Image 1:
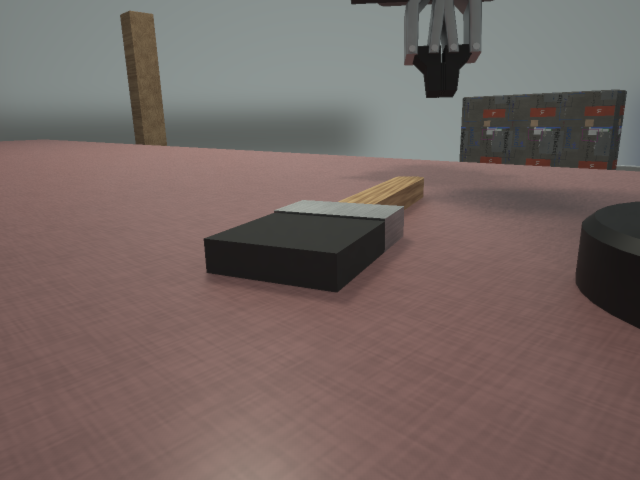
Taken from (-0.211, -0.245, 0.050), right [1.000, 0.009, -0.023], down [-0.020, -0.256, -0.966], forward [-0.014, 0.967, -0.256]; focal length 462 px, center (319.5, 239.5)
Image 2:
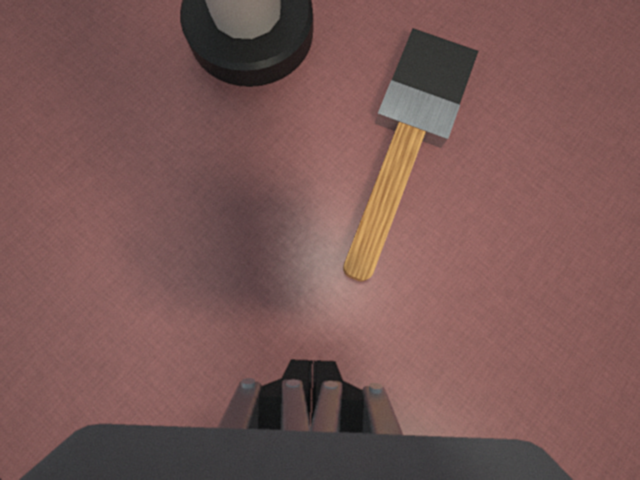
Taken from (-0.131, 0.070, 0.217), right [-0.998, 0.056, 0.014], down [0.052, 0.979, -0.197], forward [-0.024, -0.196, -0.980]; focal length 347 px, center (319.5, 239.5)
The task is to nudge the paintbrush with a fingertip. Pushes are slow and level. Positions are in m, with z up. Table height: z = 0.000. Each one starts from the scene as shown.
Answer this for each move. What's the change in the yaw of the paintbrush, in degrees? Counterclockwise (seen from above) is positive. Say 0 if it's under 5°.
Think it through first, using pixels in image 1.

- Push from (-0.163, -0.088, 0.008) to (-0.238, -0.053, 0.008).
Center of mass: (350, 218)
Path: (464, 238) to (262, 221)
Looking along the push, its line passes 0.024 m left of the center of mass.
Pushing on the left turns it clockwise.
Answer: -38

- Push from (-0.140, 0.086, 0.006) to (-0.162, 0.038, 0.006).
Center of mass: (350, 218)
Path: (425, 178) to (405, 189)
The line of the push goes through the center of mass.
That leaves almost no lever to turn it.
Answer: 0

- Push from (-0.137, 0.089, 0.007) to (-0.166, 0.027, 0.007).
Center of mass: (350, 218)
Path: (429, 175) to (402, 189)
Looking along the push, its line passes 0.001 m left of the center of mass.
That leaves almost no lever to turn it.
Answer: 0

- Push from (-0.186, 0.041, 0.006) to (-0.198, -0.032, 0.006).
Center of mass: (350, 218)
Path: (366, 189) to (353, 213)
The line of the push goes through the center of mass.
The fingertip meets that side 75° from head-on, so it slides along it, and the force ends up left of the center of mass.
That turns it clockwise.
Answer: -16

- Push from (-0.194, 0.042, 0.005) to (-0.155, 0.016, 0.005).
Center of mass: (350, 218)
Path: (353, 191) to (425, 197)
Looking along the push, its line passes 0.076 m left of the center of mass.
Pushing on the left turns it clockwise.
Answer: -19

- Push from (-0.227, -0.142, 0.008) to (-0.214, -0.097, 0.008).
Center of mass: (350, 218)
Path: (261, 299) to (317, 247)
Looking along the push, its line passes 0.001 m right of the center of mass.
That leaves almost no lever to turn it.
Answer: 0

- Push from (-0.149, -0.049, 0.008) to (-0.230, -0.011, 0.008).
Center of mass: (350, 218)
Path: (469, 214) to (290, 203)
Looking along the push, its line passes 0.018 m right of the center of mass.
Pushing on the right turns it counterclockwise.
Answer: 42

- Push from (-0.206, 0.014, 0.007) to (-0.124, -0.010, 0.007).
Center of mass: (350, 218)
Path: (334, 195) to (496, 199)
Looking along the push, its line passes 0.054 m left of the center of mass.
Pushing on the left turns it clockwise.
Answer: -40
